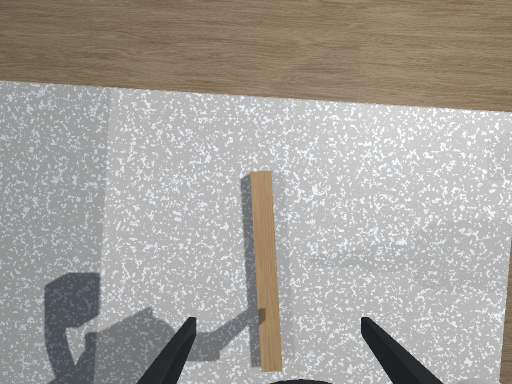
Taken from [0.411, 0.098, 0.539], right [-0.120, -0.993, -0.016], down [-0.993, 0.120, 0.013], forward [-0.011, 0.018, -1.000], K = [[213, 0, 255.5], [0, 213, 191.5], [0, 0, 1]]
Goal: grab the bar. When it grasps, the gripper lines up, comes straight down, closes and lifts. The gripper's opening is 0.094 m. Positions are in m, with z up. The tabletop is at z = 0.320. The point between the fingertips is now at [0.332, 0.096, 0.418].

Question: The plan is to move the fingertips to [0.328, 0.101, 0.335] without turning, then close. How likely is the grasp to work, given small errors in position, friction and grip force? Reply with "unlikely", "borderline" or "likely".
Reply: borderline

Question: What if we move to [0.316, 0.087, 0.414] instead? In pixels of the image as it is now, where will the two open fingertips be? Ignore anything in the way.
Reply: [217, 345] and [376, 345]

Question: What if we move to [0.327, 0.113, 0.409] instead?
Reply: [174, 326] and [327, 326]

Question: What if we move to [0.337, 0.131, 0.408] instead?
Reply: [145, 313] and [297, 313]

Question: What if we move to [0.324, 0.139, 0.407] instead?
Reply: [136, 334] and [285, 334]

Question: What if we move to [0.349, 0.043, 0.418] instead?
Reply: [284, 285] and [451, 285]

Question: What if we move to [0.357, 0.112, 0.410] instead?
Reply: [170, 279] and [323, 279]

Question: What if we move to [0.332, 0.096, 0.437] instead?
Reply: [185, 350] and [379, 351]

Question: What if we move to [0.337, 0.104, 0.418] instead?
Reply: [182, 317] and [346, 317]
